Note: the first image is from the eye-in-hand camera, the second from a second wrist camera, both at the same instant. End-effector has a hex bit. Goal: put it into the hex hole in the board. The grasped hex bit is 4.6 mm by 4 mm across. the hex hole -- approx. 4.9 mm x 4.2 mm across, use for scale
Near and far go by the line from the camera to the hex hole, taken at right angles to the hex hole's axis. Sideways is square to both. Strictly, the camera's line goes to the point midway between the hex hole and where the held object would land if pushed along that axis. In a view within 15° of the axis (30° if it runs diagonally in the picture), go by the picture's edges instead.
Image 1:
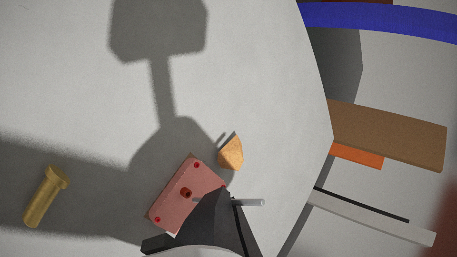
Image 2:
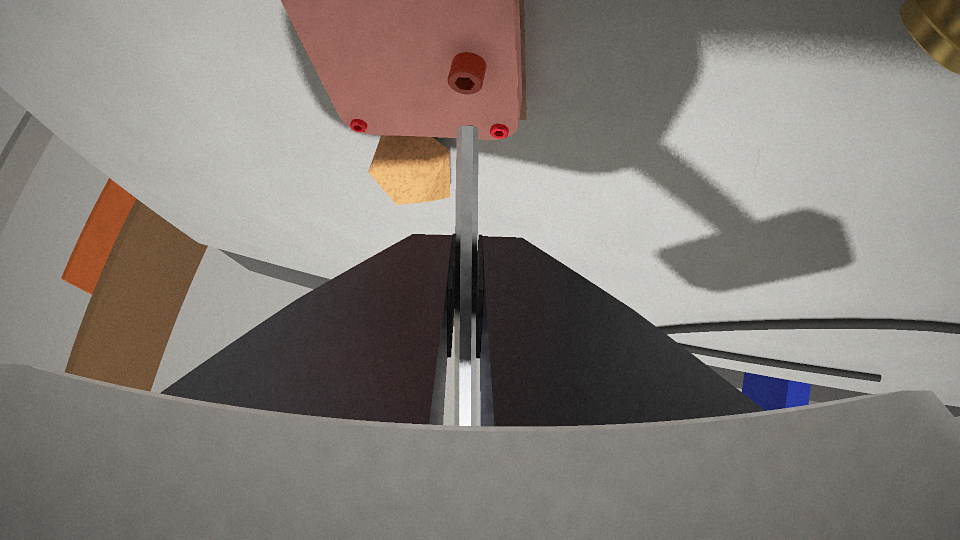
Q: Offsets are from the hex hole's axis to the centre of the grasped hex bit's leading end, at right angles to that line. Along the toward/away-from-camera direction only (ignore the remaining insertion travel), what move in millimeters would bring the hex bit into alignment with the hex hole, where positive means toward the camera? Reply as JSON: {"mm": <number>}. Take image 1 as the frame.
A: {"mm": -3.1}
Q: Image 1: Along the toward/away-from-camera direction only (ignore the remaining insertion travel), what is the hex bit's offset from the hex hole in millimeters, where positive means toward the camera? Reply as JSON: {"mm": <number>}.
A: {"mm": 3.1}
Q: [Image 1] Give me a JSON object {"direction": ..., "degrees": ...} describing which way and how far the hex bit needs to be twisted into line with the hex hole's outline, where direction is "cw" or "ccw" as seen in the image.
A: {"direction": "ccw", "degrees": 7}
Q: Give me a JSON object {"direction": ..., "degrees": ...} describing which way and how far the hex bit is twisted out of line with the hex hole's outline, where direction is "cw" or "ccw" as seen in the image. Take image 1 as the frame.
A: {"direction": "cw", "degrees": 7}
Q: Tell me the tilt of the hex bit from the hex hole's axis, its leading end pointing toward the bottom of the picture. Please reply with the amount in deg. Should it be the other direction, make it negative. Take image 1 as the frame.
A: 20
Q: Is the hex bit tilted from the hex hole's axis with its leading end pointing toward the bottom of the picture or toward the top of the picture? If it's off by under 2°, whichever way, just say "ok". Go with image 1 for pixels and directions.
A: down
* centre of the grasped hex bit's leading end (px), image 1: (194, 200)
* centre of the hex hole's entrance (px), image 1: (187, 194)
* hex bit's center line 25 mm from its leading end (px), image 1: (216, 201)
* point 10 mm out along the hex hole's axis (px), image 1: (194, 199)
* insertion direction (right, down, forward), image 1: [-0.66, -0.14, 0.74]
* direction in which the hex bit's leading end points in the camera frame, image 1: [-0.75, 0.20, 0.63]
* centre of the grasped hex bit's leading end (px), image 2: (467, 127)
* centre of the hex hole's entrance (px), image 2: (464, 83)
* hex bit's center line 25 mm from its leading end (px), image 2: (466, 244)
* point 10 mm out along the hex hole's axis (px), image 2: (457, 115)
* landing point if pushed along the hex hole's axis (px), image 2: (477, 81)
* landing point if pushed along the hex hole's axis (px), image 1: (185, 193)
